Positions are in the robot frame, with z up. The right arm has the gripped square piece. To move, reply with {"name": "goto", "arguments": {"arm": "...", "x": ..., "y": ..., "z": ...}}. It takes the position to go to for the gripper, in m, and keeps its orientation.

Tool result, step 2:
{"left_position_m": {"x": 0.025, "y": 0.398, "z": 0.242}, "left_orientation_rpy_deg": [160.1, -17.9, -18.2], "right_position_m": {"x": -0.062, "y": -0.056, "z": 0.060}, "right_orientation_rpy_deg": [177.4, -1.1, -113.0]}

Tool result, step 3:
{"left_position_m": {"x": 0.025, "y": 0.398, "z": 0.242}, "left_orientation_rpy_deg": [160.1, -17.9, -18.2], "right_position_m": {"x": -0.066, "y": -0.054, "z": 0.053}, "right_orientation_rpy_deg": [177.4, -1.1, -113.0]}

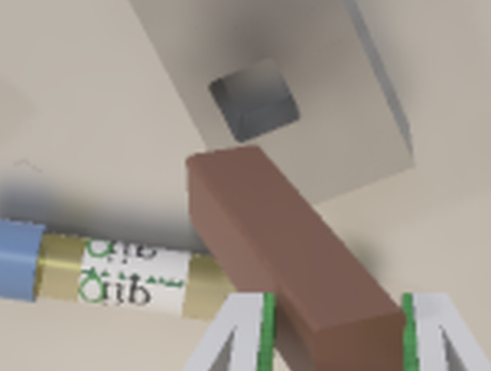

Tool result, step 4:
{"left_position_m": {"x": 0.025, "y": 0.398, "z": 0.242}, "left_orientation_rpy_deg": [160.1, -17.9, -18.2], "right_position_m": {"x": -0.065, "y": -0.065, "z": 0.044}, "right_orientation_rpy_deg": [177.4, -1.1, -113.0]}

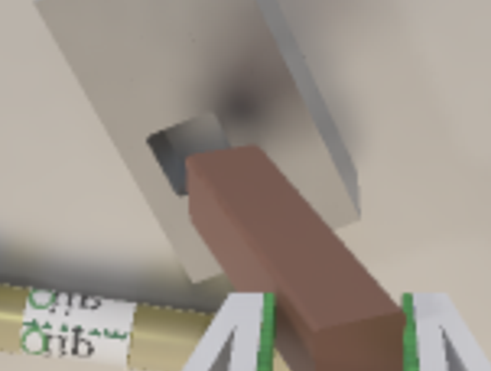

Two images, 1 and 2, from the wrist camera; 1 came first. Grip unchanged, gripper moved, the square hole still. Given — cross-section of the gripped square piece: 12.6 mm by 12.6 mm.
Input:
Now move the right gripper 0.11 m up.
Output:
{"name": "goto", "arguments": {"arm": "right", "x": -0.065, "y": -0.065, "z": 0.154}}
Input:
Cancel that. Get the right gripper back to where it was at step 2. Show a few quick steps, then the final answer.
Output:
Now at {"x": -0.065, "y": -0.065, "z": 0.044}
Move by {"x": 0.003, "y": 0.009, "z": 0.016}
x: -0.065 + 0.003 = -0.062
y: -0.065 + 0.009 = -0.056
z: 0.044 + 0.016 = 0.060
Answer: {"name": "goto", "arguments": {"arm": "right", "x": -0.062, "y": -0.056, "z": 0.060}}
